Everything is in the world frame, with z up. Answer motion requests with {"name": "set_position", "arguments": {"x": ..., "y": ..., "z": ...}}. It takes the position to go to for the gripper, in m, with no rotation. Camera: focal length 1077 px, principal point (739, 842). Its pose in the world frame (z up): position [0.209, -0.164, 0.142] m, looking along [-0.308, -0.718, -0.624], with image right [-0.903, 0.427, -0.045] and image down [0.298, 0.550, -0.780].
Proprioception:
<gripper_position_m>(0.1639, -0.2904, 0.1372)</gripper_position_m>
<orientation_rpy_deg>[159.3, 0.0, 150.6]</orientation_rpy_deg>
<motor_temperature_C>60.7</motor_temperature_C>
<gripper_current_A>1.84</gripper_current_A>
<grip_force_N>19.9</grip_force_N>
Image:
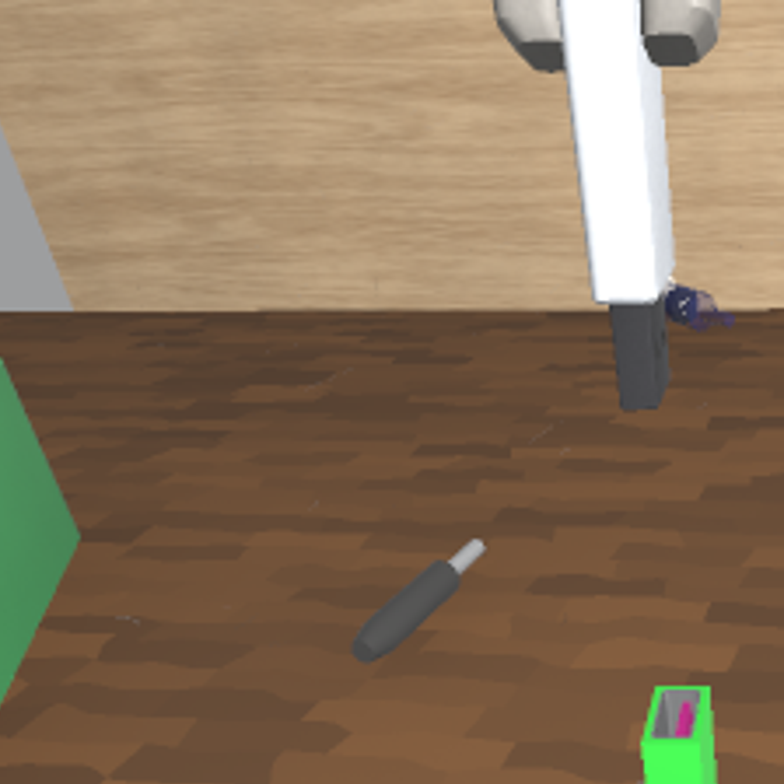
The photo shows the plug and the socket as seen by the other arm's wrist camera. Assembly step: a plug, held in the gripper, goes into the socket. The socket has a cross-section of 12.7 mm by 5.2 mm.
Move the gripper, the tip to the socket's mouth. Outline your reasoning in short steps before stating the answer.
Now at (0.1639, -0.2904, 0.1372)
Move by (0.0000, 0.0000, -0.0451)
x: 0.1639 + 0.0000 = 0.1639
y: -0.2904 + 0.0000 = -0.2904
z: 0.1372 - 0.0451 = 0.0921
Answer: {"name": "set_position", "arguments": {"x": 0.1639, "y": -0.2904, "z": 0.0921}}
